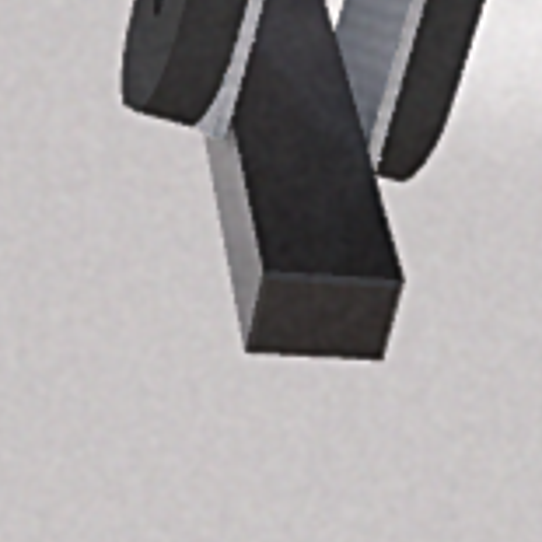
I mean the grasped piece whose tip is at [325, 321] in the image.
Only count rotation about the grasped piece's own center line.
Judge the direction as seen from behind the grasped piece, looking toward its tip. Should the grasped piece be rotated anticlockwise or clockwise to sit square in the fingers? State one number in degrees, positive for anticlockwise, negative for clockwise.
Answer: 12
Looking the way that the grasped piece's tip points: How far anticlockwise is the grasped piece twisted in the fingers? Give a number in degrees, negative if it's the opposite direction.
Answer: -12
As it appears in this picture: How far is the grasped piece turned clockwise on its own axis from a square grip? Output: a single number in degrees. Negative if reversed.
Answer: -12
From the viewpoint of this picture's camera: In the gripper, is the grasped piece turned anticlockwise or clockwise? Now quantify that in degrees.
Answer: 12° anticlockwise
